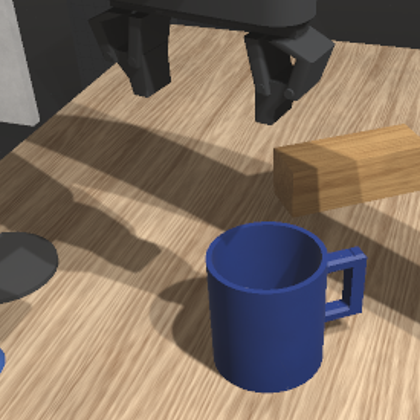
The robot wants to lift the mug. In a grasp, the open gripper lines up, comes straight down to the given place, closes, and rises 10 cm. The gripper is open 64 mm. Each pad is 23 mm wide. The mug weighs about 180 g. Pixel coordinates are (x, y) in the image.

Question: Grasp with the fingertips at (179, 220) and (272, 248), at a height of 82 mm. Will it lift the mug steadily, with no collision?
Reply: No.
